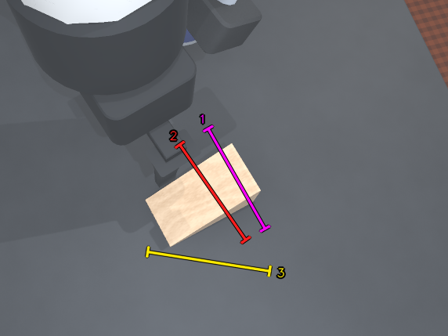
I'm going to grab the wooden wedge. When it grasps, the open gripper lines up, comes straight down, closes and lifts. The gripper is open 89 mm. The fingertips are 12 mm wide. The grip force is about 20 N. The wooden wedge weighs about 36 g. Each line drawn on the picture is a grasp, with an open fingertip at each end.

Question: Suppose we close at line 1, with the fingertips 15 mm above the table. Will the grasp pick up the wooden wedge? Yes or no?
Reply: Yes
